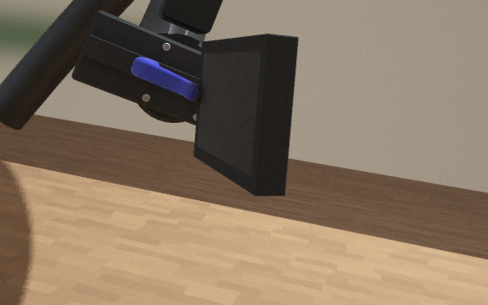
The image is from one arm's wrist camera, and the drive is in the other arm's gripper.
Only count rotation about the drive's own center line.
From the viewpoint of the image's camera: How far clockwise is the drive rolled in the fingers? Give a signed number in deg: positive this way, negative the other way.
-17
